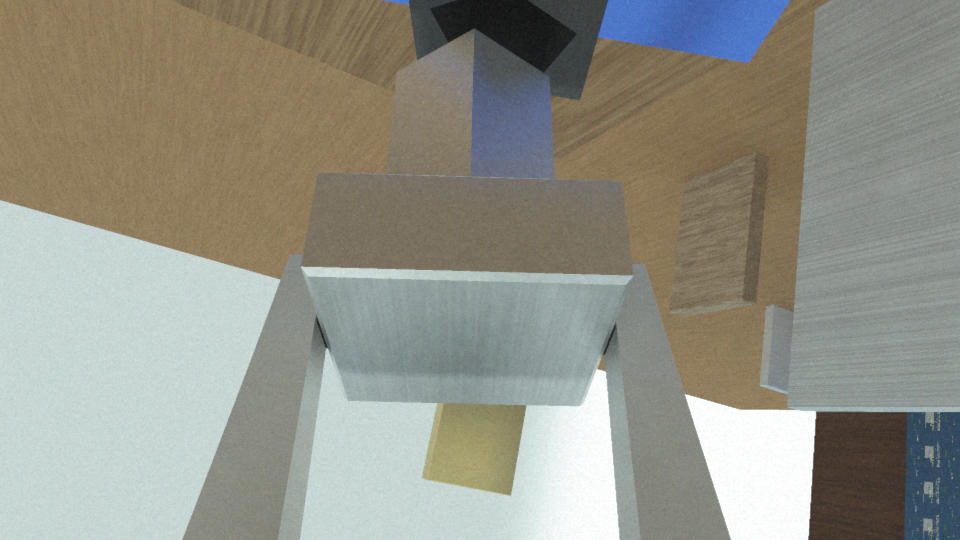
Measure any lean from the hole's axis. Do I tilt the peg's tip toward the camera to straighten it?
Yes.
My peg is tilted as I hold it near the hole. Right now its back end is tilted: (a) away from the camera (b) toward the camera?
b
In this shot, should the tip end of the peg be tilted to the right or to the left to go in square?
It should be tilted to the right.
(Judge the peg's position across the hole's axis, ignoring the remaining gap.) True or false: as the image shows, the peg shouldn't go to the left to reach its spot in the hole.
True
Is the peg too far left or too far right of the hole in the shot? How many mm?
Left, 3.7 mm
